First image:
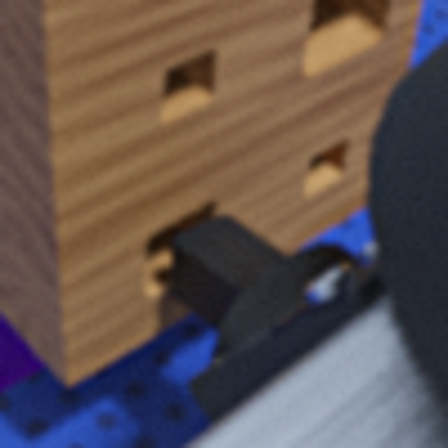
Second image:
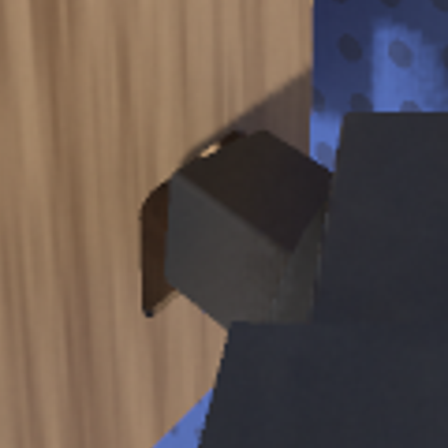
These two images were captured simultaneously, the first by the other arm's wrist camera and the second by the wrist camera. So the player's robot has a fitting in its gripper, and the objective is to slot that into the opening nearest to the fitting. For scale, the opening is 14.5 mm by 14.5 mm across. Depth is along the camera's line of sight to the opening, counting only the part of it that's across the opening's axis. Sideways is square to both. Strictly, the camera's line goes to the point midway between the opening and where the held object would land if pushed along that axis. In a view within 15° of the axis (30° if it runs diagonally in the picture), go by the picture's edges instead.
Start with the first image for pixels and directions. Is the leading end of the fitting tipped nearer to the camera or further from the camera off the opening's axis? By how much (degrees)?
5 degrees further
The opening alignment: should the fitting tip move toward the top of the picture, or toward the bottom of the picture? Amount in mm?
1 mm down
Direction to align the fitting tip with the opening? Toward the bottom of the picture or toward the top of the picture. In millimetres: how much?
1 mm down
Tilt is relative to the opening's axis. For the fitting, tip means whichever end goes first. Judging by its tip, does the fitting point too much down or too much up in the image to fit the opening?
down
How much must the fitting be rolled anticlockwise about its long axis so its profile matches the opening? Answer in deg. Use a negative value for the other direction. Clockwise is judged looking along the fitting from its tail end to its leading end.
7
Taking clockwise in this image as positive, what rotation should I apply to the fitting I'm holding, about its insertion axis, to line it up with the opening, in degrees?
-7°
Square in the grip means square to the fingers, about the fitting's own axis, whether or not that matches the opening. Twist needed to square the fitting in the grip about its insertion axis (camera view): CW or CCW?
CCW
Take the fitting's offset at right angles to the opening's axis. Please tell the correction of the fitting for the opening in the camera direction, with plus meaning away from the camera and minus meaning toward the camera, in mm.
-2 mm
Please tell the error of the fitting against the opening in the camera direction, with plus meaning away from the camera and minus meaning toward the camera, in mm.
+2 mm
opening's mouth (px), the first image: (181, 249)
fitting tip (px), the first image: (197, 253)
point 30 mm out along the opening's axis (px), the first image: (301, 359)
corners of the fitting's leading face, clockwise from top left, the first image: (171, 236), (225, 212), (220, 268), (168, 294)
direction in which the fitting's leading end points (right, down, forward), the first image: [-0.65, -0.46, 0.61]
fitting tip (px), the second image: (214, 200)
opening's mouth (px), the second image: (196, 219)
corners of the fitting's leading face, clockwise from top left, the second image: (171, 171), (262, 128), (254, 227), (163, 278)
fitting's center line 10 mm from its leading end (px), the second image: (278, 246)
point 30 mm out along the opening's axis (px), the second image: (432, 355)
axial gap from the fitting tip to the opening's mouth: 2 mm
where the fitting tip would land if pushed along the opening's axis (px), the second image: (204, 195)
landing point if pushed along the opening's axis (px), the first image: (191, 248)
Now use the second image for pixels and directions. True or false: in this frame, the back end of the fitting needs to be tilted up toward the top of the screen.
True
